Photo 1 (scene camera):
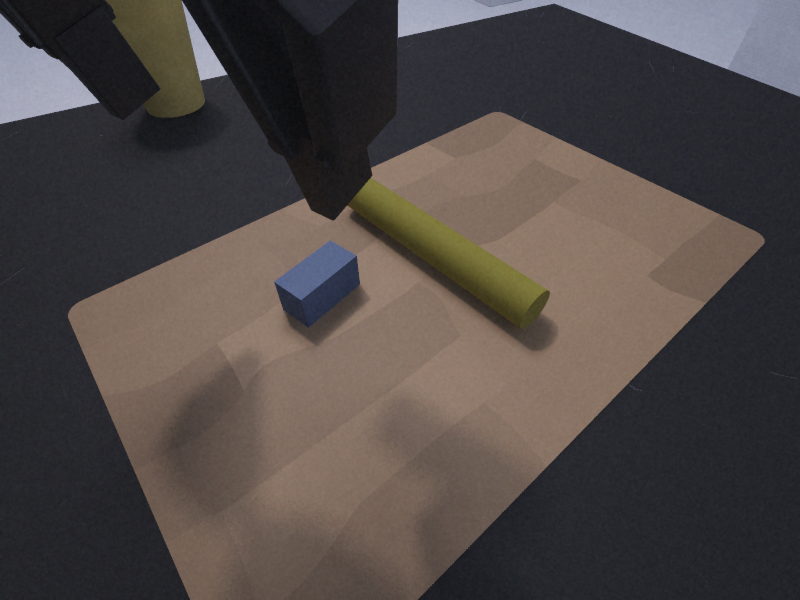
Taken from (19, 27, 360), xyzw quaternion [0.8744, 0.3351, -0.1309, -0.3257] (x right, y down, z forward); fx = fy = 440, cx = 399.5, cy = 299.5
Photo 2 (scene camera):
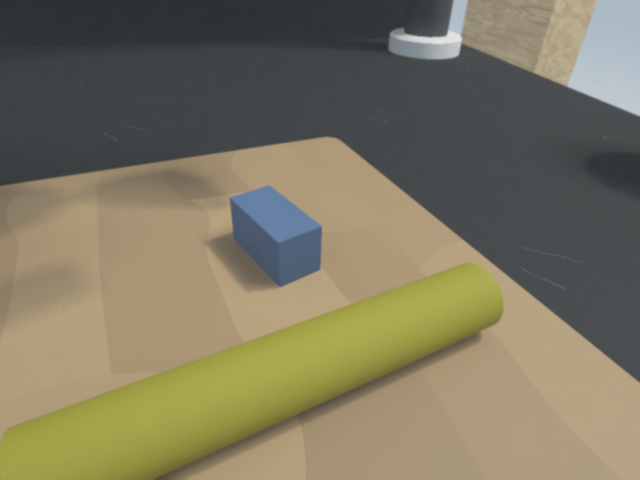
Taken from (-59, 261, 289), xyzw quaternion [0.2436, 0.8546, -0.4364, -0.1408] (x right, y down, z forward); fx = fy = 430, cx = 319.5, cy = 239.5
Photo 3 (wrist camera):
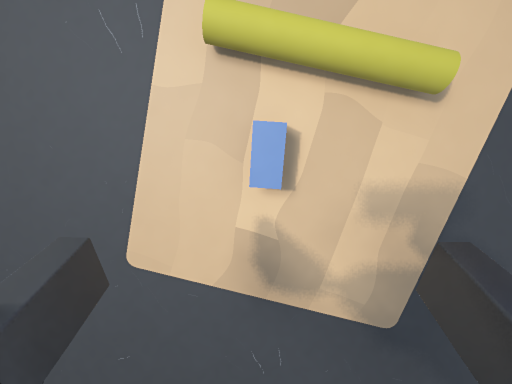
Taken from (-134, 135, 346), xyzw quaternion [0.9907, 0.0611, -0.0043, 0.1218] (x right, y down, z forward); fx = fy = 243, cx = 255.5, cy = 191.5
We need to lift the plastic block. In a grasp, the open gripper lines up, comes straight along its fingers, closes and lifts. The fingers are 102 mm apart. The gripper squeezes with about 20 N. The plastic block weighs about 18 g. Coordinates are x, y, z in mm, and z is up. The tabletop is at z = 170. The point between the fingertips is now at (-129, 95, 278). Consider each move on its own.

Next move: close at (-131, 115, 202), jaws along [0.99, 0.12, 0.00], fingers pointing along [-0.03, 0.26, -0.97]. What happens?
The fingers miss it, and close on air.

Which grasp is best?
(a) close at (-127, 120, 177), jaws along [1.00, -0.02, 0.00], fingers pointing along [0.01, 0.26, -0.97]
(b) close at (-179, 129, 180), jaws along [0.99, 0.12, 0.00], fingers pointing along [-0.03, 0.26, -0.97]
(a)

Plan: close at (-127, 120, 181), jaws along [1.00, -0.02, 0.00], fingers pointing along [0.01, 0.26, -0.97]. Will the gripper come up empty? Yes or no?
No

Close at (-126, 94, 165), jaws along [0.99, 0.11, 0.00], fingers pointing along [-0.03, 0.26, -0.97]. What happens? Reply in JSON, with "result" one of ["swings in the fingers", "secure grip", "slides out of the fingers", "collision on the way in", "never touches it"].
{"result": "collision on the way in"}

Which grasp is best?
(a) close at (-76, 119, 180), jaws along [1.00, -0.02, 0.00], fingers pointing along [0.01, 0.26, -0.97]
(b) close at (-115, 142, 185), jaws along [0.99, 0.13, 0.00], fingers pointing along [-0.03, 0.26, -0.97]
(b)

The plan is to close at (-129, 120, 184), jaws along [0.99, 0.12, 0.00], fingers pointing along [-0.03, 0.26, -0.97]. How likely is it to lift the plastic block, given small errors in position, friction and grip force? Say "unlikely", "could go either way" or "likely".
likely
